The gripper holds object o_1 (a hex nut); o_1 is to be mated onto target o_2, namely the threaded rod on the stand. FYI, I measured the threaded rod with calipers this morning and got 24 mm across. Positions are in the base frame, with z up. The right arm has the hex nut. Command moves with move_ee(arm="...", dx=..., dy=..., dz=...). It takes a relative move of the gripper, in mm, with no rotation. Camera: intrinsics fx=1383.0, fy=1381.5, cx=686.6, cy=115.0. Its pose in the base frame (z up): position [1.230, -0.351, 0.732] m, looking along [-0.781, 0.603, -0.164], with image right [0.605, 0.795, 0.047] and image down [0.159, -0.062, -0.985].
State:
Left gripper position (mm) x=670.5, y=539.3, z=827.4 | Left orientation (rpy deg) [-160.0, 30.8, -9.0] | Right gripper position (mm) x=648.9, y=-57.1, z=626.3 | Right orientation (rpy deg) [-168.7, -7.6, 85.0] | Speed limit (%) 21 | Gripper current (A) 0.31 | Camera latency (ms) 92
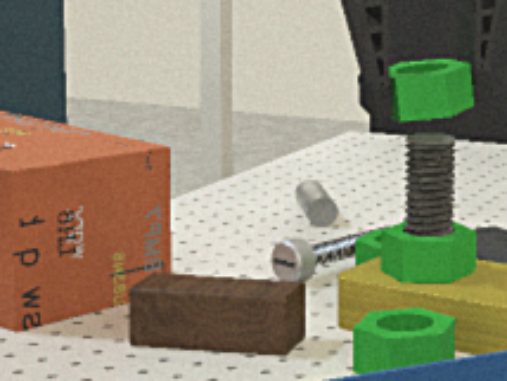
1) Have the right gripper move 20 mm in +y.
move_ee(arm="right", dx=0.0, dy=20.0, dz=0.0)
